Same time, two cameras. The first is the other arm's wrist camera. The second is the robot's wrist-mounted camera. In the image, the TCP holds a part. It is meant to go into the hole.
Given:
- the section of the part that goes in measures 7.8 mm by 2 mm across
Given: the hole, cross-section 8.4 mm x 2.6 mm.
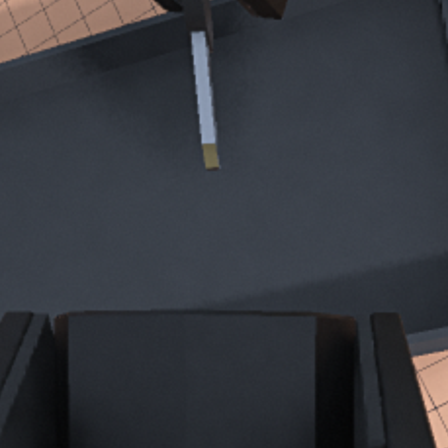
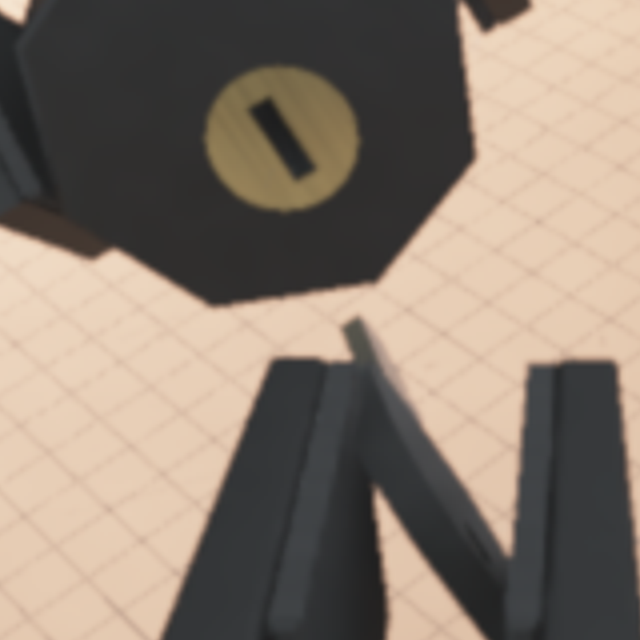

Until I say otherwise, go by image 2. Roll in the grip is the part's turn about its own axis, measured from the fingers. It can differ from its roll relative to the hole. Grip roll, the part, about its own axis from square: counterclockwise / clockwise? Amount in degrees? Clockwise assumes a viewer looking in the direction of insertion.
28° counterclockwise

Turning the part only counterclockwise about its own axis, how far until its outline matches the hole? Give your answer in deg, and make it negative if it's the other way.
-1

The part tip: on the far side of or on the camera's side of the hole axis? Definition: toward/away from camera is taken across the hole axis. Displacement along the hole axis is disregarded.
Far side

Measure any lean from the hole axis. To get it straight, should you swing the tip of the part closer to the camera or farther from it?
closer
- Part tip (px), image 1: (213,169)
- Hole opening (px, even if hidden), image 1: (206,316)
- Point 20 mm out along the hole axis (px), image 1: (206,176)
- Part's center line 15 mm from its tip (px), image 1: (203,71)
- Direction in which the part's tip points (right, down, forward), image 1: [0.09, 0.99, 0.05]
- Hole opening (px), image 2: (282,139)
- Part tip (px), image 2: (367,340)
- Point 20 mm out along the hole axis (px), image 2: (294,223)
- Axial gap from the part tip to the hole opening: 23.3 mm
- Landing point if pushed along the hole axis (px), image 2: (346,232)
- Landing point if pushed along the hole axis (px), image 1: (213,318)
